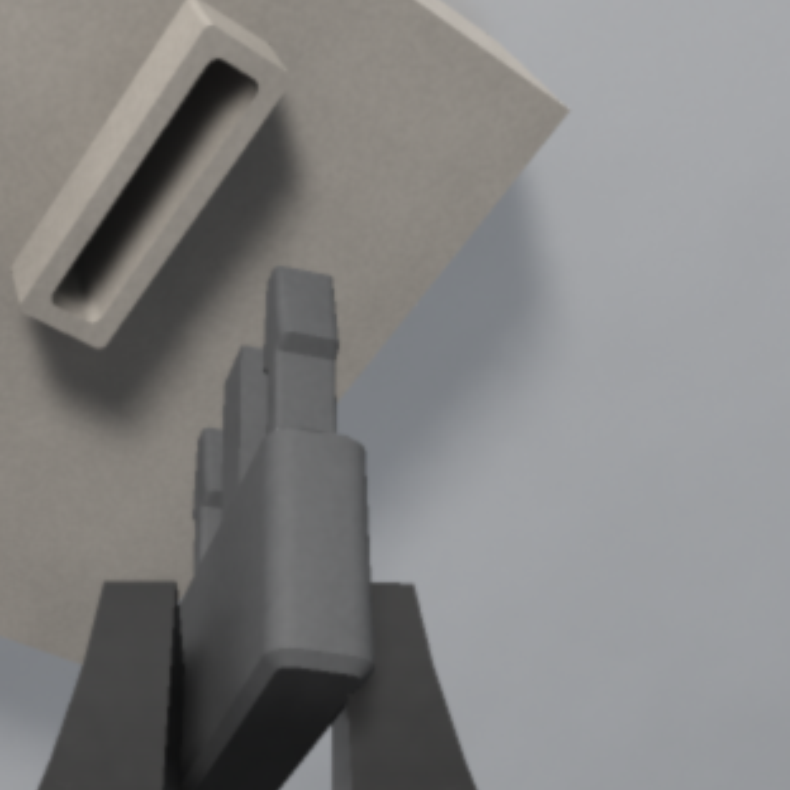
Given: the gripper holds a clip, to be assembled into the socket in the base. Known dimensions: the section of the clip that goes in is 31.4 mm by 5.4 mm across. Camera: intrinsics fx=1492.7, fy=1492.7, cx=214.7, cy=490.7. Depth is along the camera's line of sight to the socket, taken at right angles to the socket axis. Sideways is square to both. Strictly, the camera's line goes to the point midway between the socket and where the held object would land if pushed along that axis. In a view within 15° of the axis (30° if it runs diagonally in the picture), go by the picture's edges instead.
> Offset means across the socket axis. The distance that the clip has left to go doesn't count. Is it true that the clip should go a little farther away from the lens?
No
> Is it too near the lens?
No
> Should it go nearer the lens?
Yes
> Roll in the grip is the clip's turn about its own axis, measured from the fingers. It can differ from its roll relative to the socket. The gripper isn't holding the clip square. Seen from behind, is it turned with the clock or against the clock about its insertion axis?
It's turned with the clock.
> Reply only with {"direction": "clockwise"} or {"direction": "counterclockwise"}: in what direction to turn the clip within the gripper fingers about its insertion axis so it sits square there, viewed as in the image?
{"direction": "counterclockwise"}
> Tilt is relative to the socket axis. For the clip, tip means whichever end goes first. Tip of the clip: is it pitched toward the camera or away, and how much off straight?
Toward, 14°
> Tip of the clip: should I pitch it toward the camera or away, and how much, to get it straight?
Away, 14°
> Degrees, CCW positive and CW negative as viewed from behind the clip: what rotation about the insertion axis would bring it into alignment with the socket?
-23°
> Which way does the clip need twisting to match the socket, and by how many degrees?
Clockwise, 23°
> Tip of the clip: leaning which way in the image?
Right
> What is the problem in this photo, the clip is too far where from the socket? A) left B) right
B
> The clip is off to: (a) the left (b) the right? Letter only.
b
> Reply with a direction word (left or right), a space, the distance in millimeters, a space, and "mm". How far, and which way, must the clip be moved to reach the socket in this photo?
left 2.7 mm
